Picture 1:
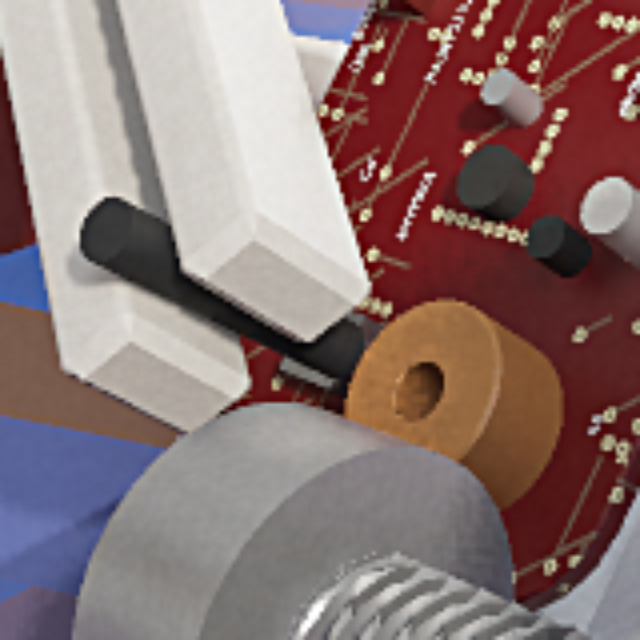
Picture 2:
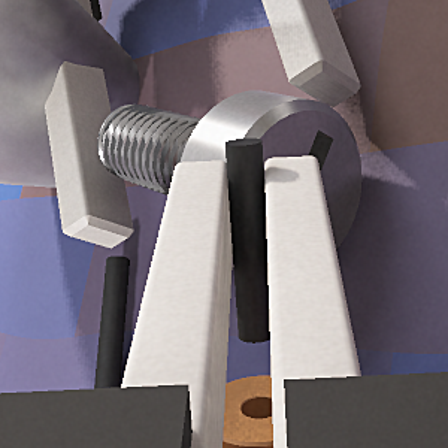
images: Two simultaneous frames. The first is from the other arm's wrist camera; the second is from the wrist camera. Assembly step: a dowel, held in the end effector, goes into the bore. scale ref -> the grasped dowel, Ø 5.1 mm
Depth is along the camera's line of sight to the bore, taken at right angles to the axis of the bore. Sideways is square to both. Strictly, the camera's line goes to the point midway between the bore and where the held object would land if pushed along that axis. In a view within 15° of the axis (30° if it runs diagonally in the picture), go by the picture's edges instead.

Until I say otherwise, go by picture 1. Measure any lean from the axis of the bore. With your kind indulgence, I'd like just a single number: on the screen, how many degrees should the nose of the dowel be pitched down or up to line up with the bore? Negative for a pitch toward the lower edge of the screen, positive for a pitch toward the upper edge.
-2°
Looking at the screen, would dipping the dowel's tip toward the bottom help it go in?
Yes
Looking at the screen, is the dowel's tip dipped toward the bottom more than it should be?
No
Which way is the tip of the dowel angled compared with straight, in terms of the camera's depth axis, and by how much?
Away from the camera, 5°
